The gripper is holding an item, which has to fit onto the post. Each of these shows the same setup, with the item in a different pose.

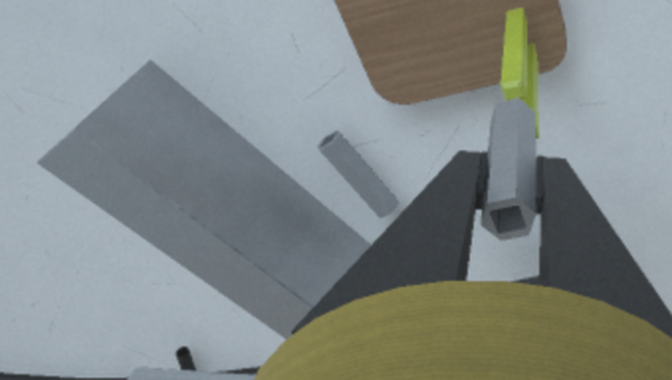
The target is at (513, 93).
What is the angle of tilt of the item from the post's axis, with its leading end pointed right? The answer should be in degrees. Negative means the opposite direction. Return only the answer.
0
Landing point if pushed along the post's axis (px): (513, 93)

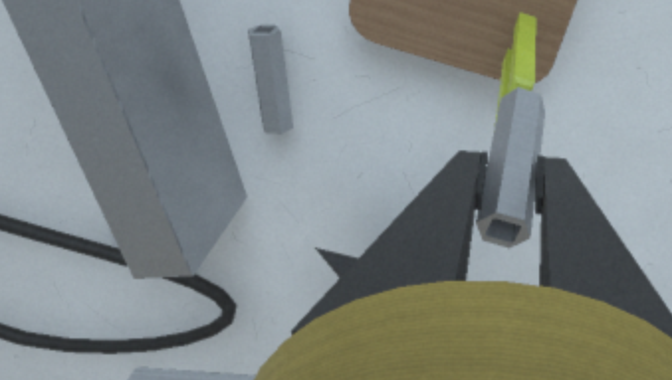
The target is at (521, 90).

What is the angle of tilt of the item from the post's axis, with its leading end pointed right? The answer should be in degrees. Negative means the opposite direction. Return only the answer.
+4
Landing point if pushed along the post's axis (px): (524, 86)

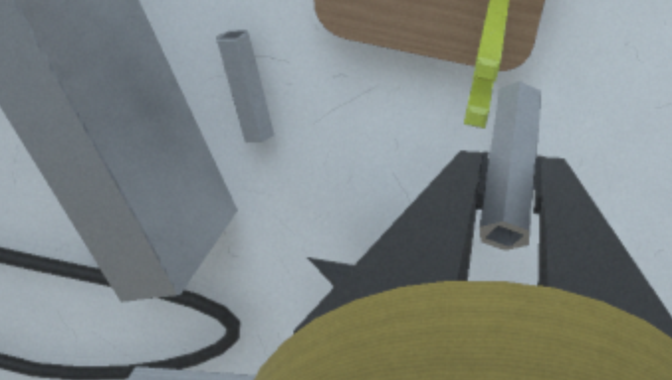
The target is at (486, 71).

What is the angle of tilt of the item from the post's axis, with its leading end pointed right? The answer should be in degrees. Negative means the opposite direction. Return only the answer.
+1
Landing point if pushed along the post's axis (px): (520, 93)

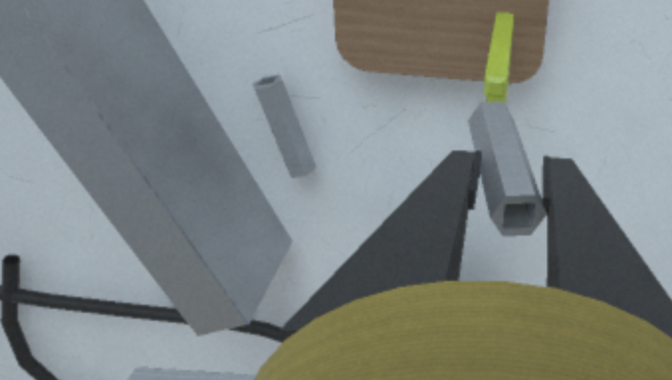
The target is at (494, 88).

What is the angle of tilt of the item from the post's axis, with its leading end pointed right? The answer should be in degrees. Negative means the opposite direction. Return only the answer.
-12
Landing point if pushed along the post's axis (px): (493, 98)

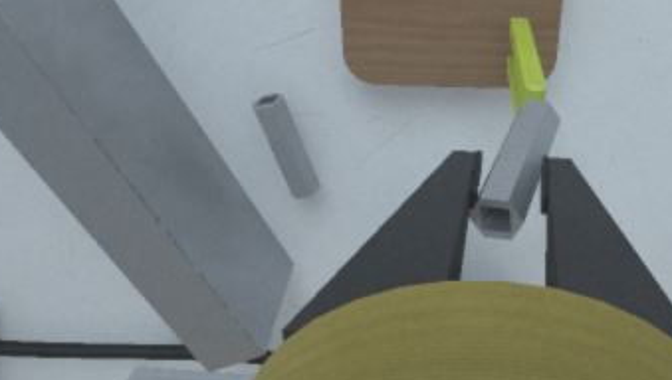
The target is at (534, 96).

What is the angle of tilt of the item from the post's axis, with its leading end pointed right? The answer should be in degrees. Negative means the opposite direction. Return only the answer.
+19
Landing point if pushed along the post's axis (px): (534, 100)

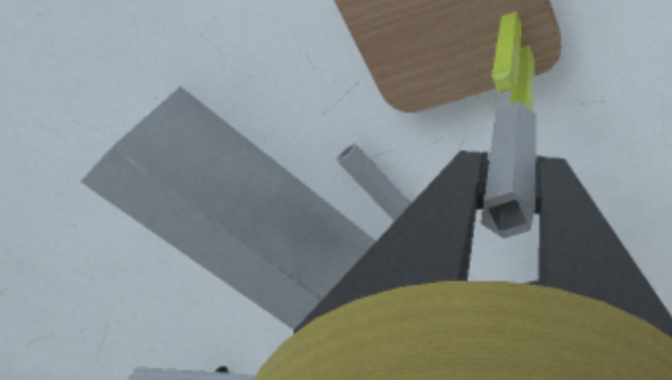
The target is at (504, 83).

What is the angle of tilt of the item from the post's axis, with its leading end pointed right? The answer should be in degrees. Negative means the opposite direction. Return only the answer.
0
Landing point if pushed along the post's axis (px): (518, 78)

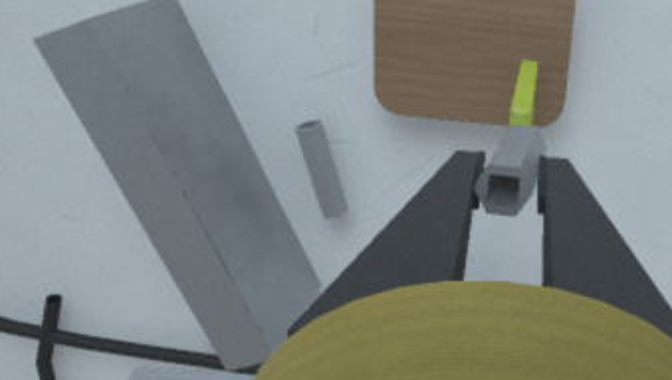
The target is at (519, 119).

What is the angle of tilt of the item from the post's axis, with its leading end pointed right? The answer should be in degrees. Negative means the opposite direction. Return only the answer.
+4
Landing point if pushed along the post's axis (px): (529, 113)

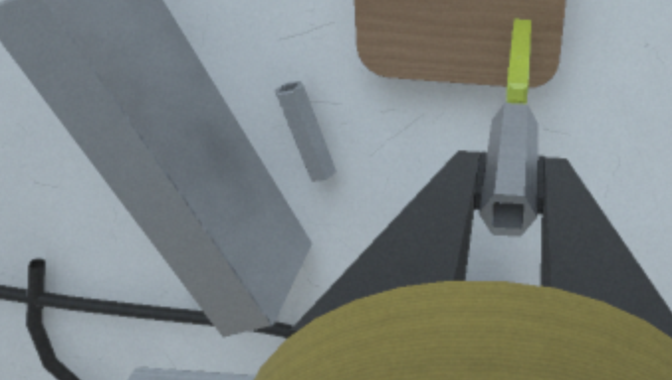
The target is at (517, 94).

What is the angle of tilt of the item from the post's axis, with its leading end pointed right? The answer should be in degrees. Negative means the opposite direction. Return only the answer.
0
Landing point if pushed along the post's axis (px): (517, 94)
